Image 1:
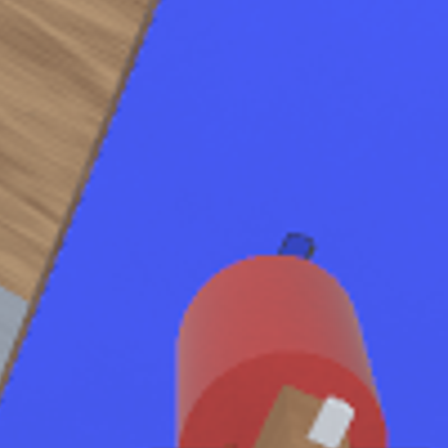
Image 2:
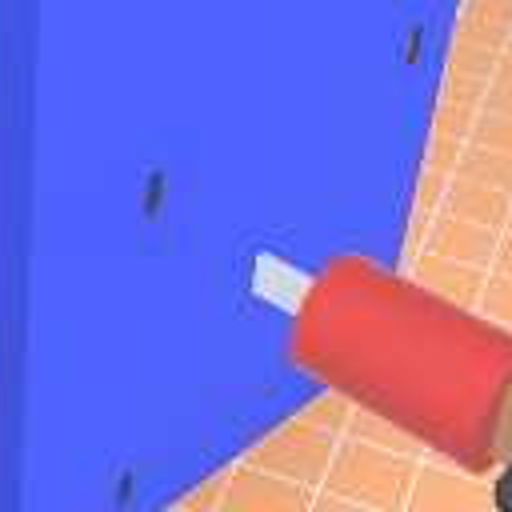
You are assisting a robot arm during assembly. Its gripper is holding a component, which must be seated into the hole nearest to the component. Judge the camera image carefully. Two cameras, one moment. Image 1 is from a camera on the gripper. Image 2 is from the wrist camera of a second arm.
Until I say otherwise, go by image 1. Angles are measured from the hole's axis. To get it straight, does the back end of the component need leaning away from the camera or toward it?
Away from the camera

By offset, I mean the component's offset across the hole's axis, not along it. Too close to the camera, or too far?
Too close.

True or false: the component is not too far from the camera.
True

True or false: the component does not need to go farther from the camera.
False

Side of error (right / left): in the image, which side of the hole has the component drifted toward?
Left

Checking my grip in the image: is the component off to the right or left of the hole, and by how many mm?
Left, 2.5 mm

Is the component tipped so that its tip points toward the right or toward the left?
Its tip points toward the left.

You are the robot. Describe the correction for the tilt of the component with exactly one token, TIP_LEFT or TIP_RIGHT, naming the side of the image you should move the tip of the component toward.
TIP_RIGHT
